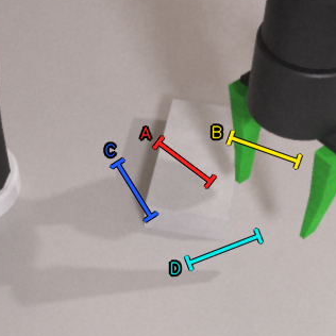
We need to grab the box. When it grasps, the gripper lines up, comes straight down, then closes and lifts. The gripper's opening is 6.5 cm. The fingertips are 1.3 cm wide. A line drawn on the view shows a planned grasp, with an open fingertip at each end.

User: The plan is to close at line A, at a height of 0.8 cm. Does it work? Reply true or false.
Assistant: false
